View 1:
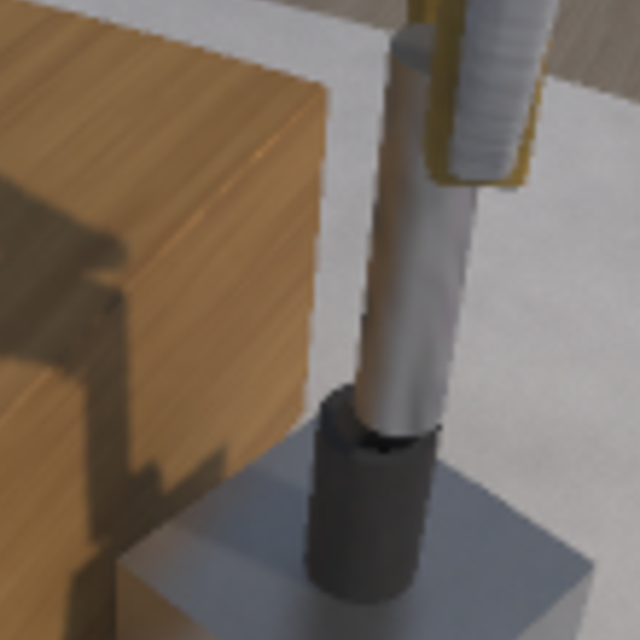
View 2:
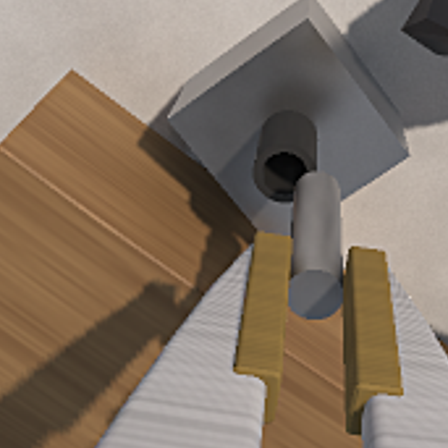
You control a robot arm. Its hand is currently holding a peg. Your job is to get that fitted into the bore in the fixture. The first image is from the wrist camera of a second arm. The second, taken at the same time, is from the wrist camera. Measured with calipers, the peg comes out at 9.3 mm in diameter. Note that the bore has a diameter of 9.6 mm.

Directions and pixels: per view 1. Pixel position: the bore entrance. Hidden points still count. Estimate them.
[379, 421]
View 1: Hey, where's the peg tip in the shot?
[398, 405]
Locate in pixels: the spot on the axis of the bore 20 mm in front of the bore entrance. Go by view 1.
[397, 276]
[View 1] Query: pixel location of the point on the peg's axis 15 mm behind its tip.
[413, 290]
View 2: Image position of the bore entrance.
[284, 173]
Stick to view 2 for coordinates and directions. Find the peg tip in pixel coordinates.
[317, 192]
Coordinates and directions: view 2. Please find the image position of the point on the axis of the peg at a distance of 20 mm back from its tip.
[316, 235]
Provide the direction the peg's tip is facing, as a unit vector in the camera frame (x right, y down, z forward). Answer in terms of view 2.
[0.01, -0.38, 0.92]
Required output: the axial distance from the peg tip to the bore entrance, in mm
8.7
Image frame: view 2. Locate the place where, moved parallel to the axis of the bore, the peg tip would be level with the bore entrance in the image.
[317, 176]
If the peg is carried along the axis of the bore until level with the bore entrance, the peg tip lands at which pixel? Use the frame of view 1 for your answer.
[389, 466]
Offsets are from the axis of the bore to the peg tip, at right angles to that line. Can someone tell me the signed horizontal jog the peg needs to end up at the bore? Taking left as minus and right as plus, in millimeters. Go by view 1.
-1.8 mm
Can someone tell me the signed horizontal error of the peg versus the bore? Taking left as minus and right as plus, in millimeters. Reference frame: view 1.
+1.8 mm
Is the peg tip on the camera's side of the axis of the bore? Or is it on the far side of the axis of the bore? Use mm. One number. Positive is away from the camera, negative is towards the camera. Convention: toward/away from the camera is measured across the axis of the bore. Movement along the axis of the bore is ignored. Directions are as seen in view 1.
-6.7
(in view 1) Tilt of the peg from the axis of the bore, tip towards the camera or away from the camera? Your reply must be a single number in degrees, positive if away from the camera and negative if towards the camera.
0
